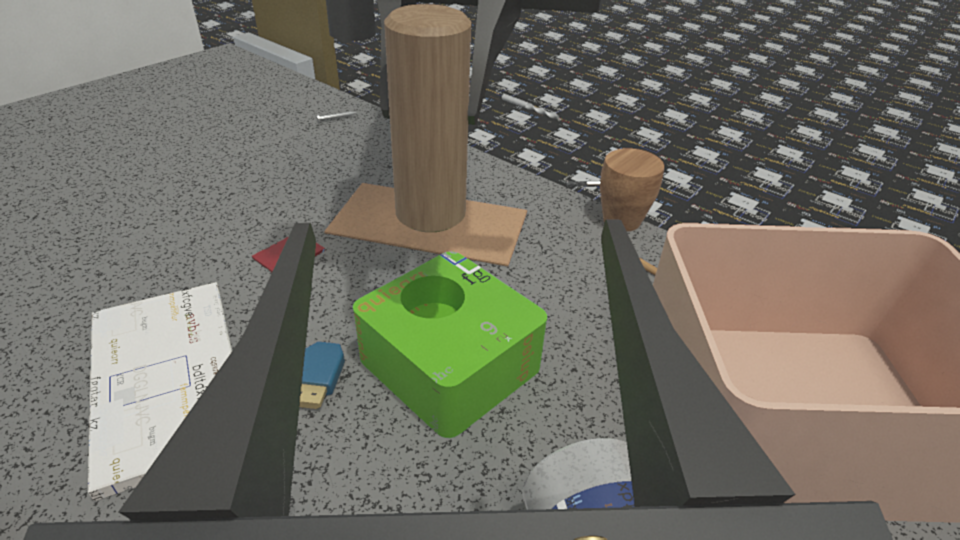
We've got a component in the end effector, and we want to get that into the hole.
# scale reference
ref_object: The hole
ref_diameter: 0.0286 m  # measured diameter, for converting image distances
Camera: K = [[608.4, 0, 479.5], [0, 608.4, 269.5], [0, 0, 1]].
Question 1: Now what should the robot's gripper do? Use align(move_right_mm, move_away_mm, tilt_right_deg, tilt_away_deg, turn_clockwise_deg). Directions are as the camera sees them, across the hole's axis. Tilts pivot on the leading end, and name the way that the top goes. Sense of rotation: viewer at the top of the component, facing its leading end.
align(0.1, 0.0, 0, 0, 0)
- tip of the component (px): x=430, y=215
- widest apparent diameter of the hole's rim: 65 px
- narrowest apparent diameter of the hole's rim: 43 px
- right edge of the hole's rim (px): x=465, y=295
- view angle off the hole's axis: 48.3°
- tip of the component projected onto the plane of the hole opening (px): x=432, y=296
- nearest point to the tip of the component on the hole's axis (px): x=431, y=215
